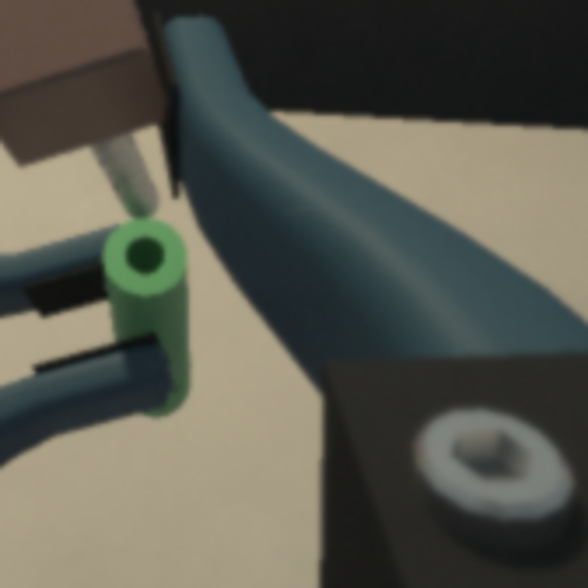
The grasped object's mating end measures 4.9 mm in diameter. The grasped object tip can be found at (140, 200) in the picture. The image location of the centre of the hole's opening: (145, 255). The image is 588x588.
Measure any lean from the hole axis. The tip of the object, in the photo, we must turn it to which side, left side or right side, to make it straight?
left
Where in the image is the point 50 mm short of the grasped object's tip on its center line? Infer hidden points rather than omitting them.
(69, 59)
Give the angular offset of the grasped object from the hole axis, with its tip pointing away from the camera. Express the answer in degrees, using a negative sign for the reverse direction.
17
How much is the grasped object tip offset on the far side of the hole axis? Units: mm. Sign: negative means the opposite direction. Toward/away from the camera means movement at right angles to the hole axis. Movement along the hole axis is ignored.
1.4
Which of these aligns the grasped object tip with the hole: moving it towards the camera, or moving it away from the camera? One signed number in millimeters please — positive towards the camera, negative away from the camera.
1.4
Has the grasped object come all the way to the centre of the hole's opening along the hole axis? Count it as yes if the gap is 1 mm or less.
No
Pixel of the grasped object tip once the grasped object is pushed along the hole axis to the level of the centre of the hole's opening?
(144, 245)
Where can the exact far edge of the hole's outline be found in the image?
(143, 237)
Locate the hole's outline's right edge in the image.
(165, 254)
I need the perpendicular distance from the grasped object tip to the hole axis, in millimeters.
1.4 mm
